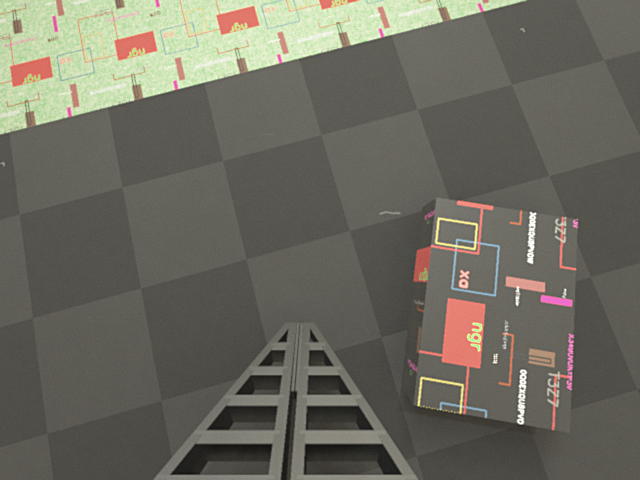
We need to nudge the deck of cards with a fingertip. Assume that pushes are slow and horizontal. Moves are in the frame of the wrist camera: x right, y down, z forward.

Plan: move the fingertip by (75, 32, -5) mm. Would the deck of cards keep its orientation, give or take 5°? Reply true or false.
false

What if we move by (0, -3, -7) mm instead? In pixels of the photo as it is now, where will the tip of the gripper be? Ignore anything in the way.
(299, 324)
